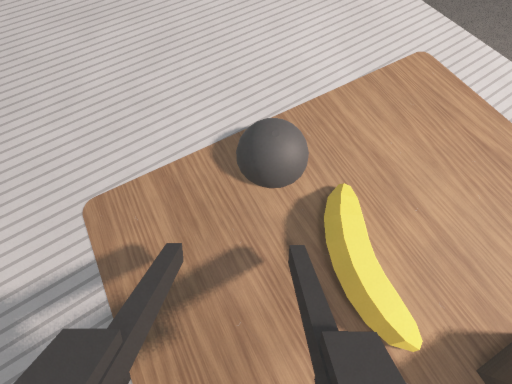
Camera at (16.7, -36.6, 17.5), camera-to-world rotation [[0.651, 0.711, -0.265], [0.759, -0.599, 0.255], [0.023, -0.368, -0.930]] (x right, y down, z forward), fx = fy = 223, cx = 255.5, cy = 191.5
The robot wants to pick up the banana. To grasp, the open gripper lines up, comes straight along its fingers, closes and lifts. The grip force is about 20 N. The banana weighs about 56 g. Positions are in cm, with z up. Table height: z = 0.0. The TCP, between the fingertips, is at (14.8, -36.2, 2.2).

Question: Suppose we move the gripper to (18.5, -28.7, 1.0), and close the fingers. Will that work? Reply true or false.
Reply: true
